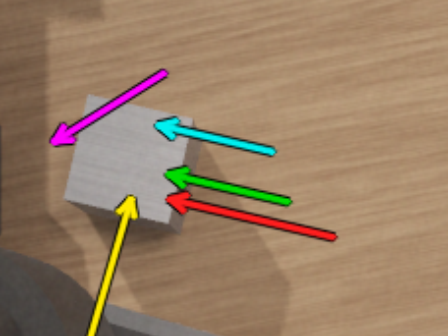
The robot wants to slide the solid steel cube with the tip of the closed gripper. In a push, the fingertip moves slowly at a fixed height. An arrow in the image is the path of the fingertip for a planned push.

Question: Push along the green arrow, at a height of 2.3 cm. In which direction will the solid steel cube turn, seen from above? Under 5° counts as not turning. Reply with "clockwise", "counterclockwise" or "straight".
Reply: straight
